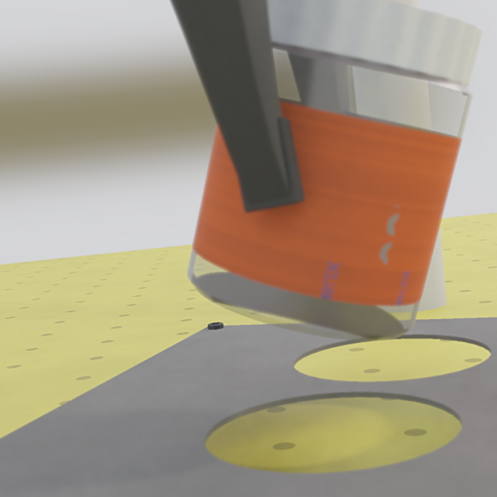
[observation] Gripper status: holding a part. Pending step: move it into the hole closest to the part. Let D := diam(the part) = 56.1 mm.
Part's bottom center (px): [298, 303]
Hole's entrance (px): [331, 427]
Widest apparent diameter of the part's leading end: 216 px
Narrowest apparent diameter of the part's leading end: 50 px
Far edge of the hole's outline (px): [326, 393]
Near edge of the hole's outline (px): [337, 471]
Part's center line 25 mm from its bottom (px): [321, 203]
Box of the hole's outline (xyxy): [204, 392, 462, 473]
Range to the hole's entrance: 22.5 cm
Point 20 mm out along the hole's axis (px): [323, 347]
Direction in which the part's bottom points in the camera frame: [-0.20, 0.96, 0.19]
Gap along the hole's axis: 31.5 mm
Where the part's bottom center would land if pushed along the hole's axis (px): [310, 428]
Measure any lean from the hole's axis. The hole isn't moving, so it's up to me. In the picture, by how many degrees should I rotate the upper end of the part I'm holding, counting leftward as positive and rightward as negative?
18°
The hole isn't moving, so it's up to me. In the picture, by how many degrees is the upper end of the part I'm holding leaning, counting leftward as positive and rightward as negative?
-18°
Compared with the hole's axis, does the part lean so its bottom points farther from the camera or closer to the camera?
Farther
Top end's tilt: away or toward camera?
toward
